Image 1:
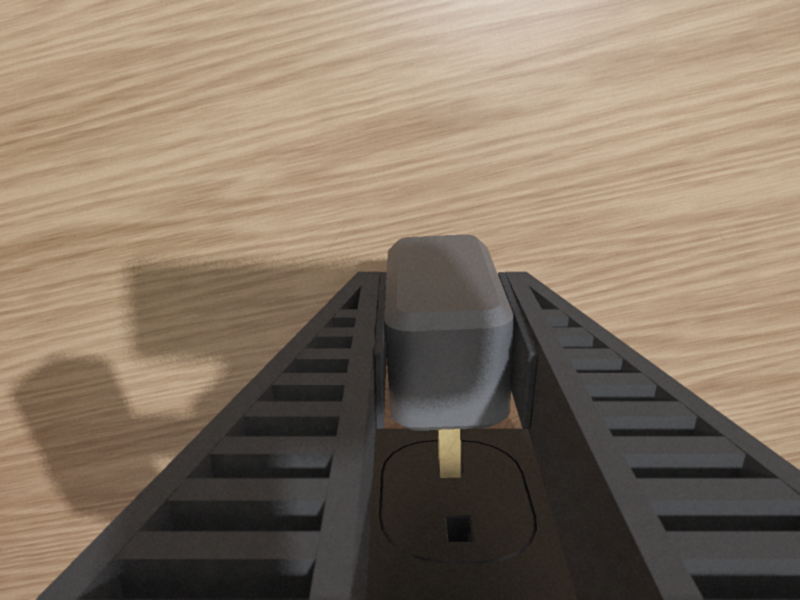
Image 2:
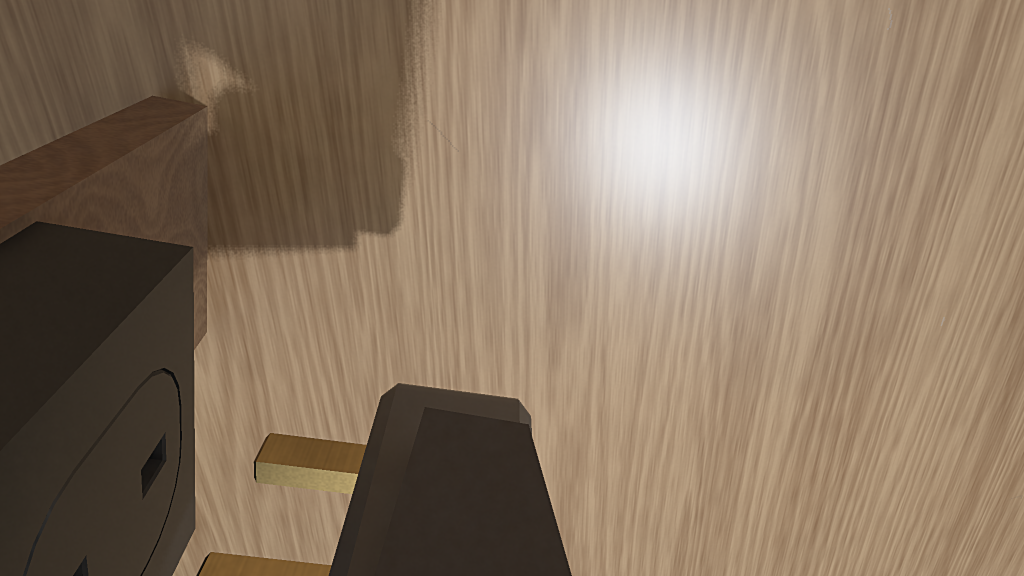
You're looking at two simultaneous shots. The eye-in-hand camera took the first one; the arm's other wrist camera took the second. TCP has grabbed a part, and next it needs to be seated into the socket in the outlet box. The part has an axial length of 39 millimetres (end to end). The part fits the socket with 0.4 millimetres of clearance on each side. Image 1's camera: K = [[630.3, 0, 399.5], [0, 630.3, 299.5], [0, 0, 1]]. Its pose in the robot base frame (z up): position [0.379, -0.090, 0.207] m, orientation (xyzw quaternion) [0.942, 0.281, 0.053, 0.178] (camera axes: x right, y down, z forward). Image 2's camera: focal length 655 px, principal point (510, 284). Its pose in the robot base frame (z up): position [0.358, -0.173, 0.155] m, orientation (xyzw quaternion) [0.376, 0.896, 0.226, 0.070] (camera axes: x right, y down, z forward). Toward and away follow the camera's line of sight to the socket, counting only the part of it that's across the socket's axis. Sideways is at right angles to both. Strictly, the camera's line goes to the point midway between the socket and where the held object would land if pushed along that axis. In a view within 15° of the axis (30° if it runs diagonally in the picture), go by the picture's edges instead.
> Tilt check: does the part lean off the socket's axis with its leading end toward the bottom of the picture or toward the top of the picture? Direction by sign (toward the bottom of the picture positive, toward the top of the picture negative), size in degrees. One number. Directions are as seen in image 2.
0
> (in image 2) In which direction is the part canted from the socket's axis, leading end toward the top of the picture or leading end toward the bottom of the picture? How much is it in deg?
0°
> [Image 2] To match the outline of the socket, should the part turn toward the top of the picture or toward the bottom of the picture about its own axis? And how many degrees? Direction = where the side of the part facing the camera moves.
0°
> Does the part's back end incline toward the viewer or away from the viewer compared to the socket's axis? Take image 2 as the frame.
Toward
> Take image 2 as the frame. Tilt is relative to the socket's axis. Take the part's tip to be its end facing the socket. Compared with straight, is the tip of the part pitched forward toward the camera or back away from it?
The tip is pitched back away from the camera.
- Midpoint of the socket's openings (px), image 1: (454, 493)
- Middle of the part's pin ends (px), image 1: (445, 436)
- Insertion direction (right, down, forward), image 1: [0.00, 0.93, 0.37]
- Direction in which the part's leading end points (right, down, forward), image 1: [0.05, 0.91, 0.41]
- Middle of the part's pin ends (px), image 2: (231, 513)
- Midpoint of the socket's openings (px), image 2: (116, 525)
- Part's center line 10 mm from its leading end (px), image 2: (308, 522)
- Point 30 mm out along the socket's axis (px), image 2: (352, 550)
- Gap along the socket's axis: 14 mm
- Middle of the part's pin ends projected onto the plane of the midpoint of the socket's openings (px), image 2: (123, 501)
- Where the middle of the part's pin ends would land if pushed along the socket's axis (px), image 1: (444, 487)
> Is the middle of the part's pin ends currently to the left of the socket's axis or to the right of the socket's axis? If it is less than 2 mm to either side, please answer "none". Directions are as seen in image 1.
Left
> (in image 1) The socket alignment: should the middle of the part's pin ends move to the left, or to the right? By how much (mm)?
Right, 2 mm
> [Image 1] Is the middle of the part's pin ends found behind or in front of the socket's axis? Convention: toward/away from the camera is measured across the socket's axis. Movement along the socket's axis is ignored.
Behind
